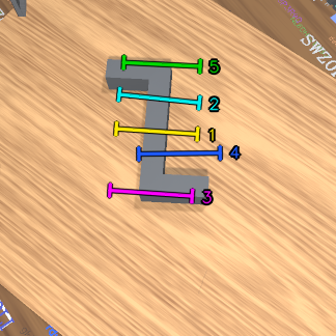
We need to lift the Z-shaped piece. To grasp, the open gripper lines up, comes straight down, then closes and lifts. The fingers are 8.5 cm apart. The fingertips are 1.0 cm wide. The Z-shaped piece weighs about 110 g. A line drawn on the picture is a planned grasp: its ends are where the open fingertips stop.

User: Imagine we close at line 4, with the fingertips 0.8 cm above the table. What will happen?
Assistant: It's held firmly, and lifts cleanly.
